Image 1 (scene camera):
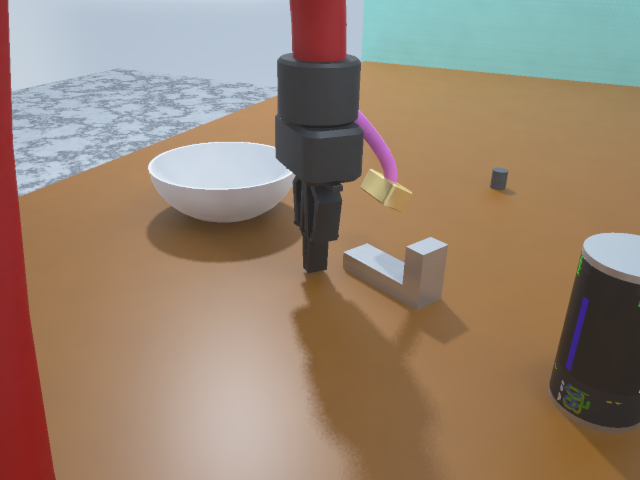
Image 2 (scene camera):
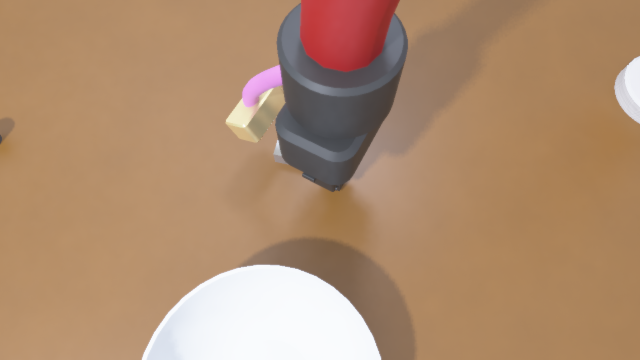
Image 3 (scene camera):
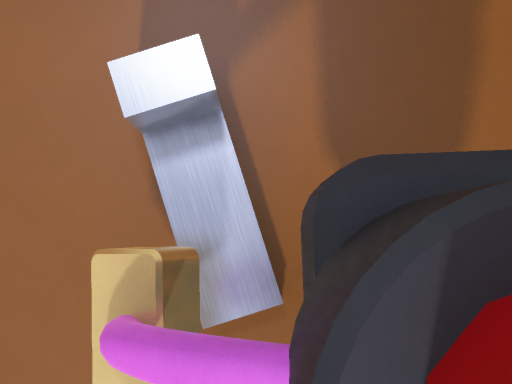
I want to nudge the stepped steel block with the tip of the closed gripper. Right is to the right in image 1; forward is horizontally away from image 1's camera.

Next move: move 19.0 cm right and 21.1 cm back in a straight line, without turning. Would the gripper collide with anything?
Yes
